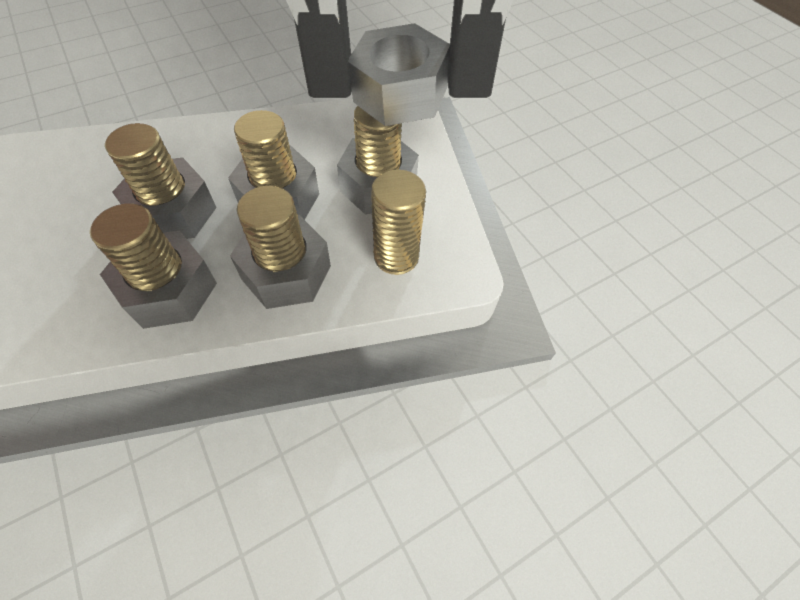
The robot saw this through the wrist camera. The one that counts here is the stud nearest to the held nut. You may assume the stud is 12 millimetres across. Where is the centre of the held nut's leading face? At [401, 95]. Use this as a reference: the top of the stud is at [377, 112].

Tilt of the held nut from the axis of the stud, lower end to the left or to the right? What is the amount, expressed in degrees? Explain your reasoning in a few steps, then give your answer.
Lower end at [401, 95]
10 mm back along its center line: [399, 53]
If it were straight, that would be at [402, 52]
The difference has a component of 3.3 px to the left
At about 4.74 px/mm, that's 3.3 / 4.74 = 0.7 mm
Its rear end leans asin(0.7 / 10) = 4° that way, so its lower end points to the right
=> 4° right

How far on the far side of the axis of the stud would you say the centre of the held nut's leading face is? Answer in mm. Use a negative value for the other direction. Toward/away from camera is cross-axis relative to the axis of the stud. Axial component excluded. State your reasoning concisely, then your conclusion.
Lower end at [401, 95], stud at [377, 112]
Gap along the axis ≈ 5.2 mm
Pushed straight on, it lands at [400, 114]
Its miss has a component of 1.5 px nearer to the camera
Scale that way ≈ 2.71 px/mm
Offset = 1.5 / 2.71 = 0.6 mm
=> -0.6
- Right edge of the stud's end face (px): [401, 113]
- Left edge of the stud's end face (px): [353, 111]
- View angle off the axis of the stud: 53°
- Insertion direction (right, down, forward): [-0.03, 0.51, 0.86]
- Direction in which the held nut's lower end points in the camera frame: [0.04, 0.49, 0.87]
